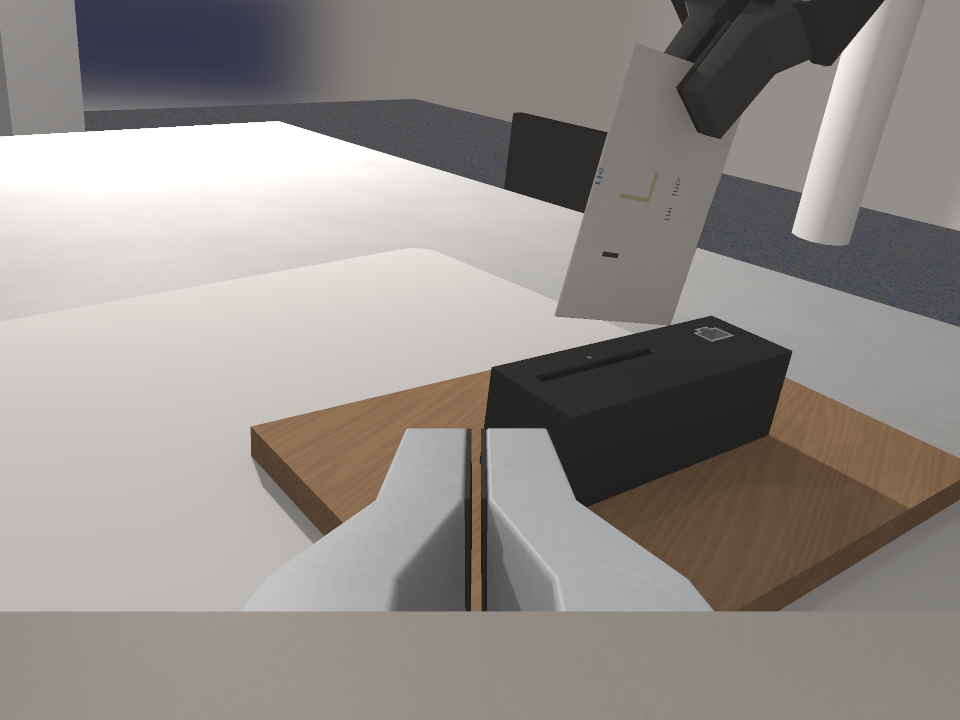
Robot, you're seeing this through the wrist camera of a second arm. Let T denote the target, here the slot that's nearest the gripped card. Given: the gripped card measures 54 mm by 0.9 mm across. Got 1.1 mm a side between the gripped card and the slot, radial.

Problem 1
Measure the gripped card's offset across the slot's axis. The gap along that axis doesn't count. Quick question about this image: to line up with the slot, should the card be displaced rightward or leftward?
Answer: It should be displaced leftward.
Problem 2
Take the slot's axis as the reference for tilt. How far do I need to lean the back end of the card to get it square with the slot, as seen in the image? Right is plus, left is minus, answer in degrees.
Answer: -7°
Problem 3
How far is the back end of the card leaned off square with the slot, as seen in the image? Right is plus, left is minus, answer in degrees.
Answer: 7°
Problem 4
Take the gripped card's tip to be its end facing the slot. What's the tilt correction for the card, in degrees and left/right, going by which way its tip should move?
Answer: 7° right
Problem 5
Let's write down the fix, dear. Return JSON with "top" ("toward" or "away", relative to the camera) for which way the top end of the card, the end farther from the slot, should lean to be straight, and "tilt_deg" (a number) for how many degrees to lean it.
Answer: {"top": "toward", "tilt_deg": 8}
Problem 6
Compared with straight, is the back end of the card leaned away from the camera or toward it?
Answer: Away from the camera
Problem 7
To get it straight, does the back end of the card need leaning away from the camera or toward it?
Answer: Toward the camera
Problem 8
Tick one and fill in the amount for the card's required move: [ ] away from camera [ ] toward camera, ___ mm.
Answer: Toward camera, 3.0 mm
